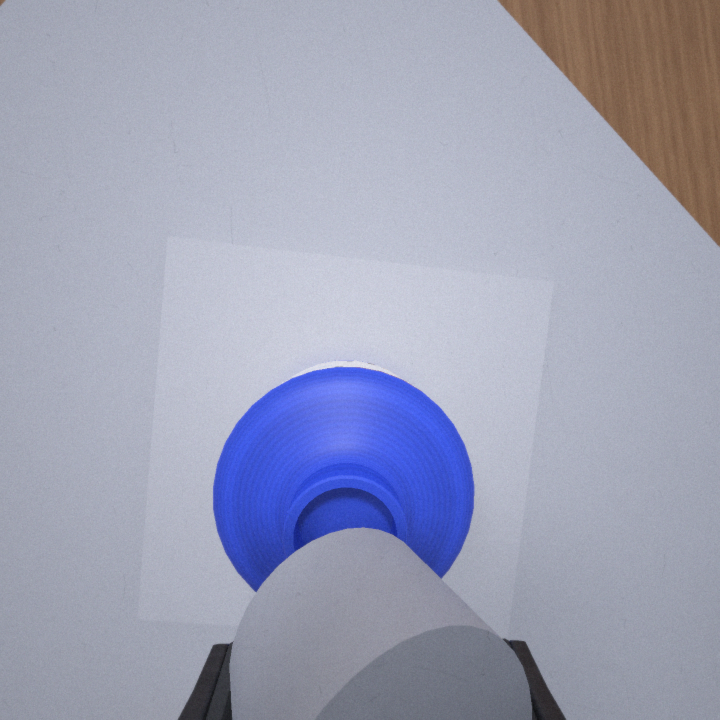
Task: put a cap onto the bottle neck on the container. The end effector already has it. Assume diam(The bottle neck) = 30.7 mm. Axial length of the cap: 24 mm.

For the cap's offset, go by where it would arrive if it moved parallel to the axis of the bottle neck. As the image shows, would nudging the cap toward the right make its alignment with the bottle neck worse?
No

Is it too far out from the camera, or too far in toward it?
Too far out from the camera, 2.7 mm.

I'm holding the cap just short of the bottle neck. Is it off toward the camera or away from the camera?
It's off away from the camera.

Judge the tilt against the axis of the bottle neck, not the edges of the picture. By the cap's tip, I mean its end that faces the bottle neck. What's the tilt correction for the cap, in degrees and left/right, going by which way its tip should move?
22° right

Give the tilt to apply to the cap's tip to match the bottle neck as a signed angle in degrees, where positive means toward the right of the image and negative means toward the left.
+22°
